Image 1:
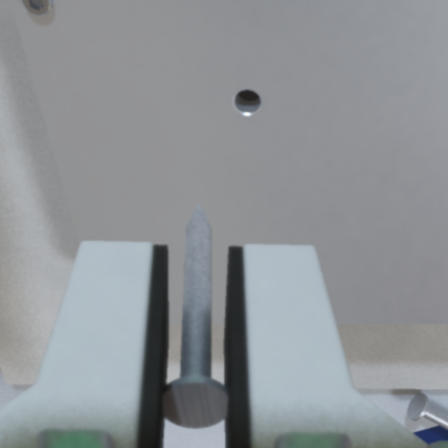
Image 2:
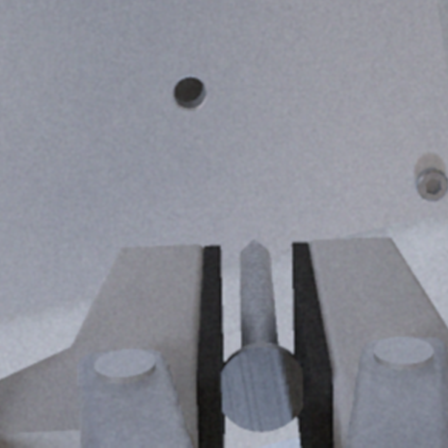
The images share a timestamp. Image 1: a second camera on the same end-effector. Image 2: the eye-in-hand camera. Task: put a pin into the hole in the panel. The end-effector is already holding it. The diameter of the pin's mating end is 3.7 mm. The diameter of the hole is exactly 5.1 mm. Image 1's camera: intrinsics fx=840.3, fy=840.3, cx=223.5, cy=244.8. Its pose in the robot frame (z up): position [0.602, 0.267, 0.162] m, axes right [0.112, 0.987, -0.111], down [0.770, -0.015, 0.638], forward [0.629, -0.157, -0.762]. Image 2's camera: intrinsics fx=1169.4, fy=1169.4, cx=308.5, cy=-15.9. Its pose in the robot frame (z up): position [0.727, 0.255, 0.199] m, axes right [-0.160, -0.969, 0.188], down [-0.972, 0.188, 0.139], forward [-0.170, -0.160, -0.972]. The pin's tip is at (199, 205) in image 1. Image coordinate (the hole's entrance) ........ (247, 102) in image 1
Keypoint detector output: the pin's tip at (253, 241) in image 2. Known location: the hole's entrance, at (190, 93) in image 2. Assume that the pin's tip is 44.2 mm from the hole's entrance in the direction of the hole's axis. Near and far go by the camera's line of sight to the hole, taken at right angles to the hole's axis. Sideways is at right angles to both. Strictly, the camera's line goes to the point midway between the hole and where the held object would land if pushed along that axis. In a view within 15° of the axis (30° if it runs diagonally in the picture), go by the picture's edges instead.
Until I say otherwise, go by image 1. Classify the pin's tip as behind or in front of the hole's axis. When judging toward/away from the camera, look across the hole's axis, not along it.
In front

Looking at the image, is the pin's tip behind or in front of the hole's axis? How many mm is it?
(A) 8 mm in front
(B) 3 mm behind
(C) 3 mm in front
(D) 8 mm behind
A

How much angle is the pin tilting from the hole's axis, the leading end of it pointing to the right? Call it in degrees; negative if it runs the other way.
-7

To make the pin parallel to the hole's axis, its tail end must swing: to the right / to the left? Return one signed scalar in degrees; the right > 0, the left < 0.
-7

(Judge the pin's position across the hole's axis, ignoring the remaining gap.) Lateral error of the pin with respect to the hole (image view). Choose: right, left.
Left

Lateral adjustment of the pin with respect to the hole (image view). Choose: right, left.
Right
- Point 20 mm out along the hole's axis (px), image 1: (237, 161)
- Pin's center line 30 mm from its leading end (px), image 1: (196, 360)
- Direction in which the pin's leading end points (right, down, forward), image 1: [-0.01, -0.65, 0.76]
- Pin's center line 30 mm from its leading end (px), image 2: (260, 355)
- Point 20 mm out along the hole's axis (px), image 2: (202, 126)
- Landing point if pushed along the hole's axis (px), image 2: (213, 142)
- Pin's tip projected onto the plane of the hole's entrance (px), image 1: (230, 62)

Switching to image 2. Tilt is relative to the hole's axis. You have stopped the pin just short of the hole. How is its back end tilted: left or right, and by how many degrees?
Left, 7°

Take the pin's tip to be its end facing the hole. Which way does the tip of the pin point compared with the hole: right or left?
Right
